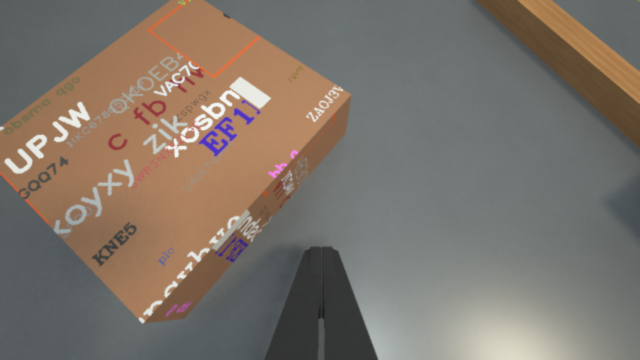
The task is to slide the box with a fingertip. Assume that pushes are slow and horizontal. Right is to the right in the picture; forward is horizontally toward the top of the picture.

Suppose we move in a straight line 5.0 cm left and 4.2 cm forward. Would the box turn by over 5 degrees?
No

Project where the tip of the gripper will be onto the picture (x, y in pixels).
(233, 176)
